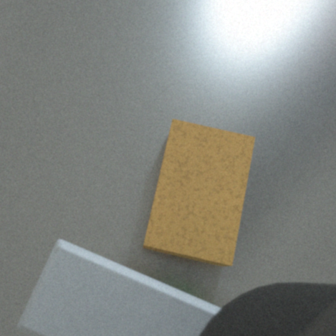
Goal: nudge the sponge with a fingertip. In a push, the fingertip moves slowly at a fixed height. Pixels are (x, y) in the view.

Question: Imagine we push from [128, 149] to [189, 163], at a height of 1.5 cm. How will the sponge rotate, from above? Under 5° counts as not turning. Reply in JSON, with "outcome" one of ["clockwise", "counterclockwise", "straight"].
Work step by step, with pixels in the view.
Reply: In the view, it goes mostly right.
The center of mass is at [197, 193].
The push's line passes above the center of mass.
Pushing right, above the center of mass, turns it clockwise.
Answer: {"outcome": "clockwise"}
